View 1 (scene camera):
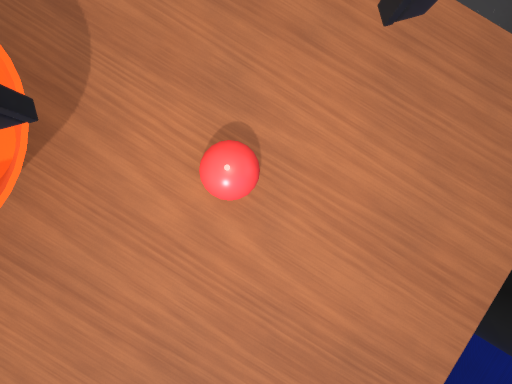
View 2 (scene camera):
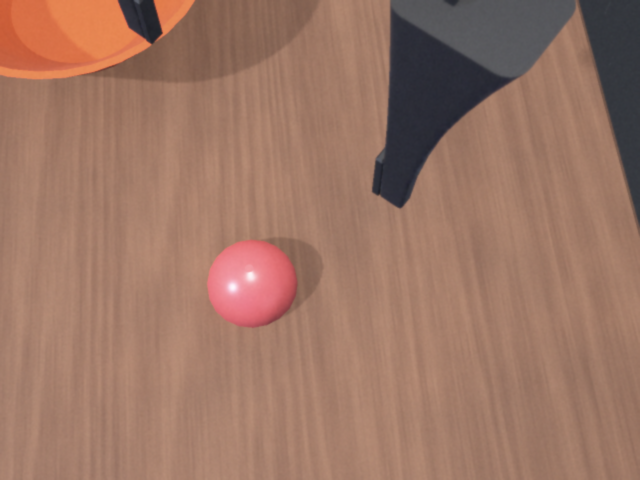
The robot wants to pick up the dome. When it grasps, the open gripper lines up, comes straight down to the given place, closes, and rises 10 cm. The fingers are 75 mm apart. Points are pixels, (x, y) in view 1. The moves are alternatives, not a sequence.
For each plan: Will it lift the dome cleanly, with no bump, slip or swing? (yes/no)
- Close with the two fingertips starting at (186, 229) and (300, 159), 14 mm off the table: no
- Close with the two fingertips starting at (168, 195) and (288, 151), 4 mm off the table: yes
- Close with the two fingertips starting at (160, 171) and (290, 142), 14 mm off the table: no
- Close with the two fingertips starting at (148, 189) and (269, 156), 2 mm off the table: yes
